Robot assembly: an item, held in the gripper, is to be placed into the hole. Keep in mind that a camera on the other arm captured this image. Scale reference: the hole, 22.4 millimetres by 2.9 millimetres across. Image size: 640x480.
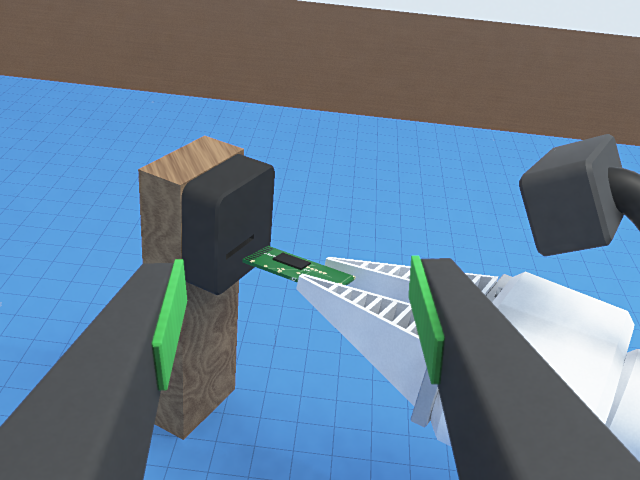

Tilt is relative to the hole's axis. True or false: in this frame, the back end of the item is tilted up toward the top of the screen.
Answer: True
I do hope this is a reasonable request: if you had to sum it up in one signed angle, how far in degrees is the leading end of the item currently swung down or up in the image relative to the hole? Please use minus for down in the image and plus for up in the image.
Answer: -2°
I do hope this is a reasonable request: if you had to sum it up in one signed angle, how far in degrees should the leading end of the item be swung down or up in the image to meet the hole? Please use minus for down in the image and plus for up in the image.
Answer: +2°
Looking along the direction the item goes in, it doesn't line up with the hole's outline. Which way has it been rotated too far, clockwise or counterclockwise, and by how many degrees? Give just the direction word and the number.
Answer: clockwise 10
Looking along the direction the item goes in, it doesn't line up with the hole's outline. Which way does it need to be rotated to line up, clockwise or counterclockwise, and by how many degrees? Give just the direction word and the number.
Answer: counterclockwise 10
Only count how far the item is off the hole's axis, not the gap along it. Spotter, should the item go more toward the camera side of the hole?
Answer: No
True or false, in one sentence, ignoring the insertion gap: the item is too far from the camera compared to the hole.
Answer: False, it is not too far from the camera.
